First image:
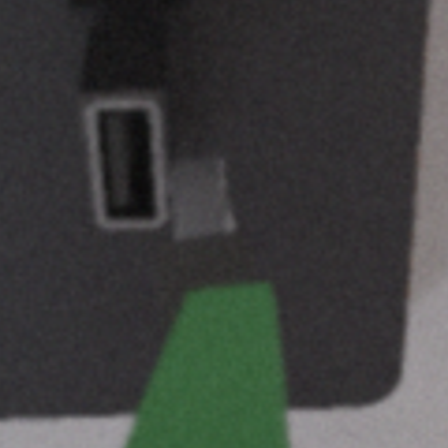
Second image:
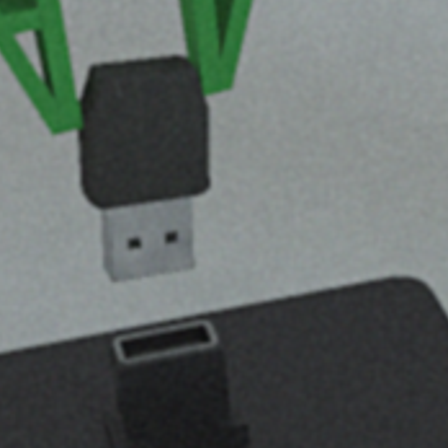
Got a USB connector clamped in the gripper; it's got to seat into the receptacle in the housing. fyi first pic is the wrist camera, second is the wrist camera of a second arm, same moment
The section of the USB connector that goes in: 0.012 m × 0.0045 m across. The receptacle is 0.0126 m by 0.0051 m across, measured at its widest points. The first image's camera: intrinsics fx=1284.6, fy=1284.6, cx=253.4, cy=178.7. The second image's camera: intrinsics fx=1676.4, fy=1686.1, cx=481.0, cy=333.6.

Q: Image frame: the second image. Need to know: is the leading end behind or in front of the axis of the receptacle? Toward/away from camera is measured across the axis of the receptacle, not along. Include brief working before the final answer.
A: The second image: leading end at [148, 269], receptacle at [165, 341]
The first image: leading end at [204, 212], receptacle at [127, 166]
Let g be the gap along the axis, d the offset away from the second image's camera, and s the offset to the right in the second image
s ≈ -1.1 mm
In the second image it looks 10.4 mm out along the axis: 0.82 g + 0.58 d = 10.4
In the first image it looks 6.9 mm across the axis (right is positive): 1.0 d = 6.9
Solving: g = 7.8 mm, d = 6.9 mm
Final answer: behind
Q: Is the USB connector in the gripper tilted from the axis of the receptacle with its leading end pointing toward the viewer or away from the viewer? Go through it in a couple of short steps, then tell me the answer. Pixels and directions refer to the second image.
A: Leading end at [148, 269]
30 mm back along its center line: [141, 69]
If it were straight, that would be at [125, 78]
The difference has a component of 8.2 px away from the viewer
At about 3.41 px/mm, that's 8.2 / 3.41 = 2.4 mm
Its tail end leans asin(2.4 / 30) = 5° that way, so its leading end points toward the viewer
Final answer: toward
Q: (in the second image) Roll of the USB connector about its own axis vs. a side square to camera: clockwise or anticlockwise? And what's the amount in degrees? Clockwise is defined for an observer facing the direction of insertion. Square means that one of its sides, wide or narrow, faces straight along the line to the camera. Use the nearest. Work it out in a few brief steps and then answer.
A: Across its leading end, its midline runs from [107, 276] to [189, 262]
Square to the camera, that would run from [105, 270] to [191, 268]
So it's rolled about 17° anticlockwise
Final answer: anticlockwise, 17°
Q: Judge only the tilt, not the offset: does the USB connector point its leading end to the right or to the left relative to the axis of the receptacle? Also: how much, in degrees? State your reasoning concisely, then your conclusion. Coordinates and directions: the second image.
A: Leading end at [148, 269]
30 mm back along its center line: [141, 69]
If it were straight, that would be at [125, 78]
The difference has a component of 17.4 px to the right
At about 7.68 px/mm, that's 17.4 / 7.68 = 2.3 mm
Its tail end leans asin(2.3 / 30) = 4° that way, so its leading end points to the left
Final answer: left, 4°
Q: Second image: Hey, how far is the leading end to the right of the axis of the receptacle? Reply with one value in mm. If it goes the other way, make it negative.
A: -1.1
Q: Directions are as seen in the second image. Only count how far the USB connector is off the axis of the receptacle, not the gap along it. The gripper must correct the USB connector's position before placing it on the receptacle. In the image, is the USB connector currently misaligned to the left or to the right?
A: To the left
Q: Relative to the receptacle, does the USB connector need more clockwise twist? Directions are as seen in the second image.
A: Yes.
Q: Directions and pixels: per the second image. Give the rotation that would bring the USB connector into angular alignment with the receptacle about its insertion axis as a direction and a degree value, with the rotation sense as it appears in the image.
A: clockwise 7 deg
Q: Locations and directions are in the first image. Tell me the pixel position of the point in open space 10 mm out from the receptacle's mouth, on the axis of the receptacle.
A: [121, 231]
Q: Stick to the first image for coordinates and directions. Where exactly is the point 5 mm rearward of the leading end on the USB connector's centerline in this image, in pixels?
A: [208, 251]
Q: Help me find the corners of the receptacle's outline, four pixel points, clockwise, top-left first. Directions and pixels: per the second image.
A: [117, 340], [205, 323], [213, 342], [124, 360]
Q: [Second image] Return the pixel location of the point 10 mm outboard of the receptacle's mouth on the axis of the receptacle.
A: [158, 282]
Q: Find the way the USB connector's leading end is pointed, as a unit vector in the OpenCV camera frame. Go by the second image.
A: [-0.07, 0.86, 0.50]
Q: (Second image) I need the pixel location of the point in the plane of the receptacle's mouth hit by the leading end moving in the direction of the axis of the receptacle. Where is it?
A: [154, 314]
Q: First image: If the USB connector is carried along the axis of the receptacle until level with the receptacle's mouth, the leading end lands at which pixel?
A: [204, 162]
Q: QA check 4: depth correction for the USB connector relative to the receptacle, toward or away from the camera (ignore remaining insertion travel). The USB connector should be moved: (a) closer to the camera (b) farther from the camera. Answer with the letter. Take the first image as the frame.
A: b
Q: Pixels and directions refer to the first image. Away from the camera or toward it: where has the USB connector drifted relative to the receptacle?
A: Toward it
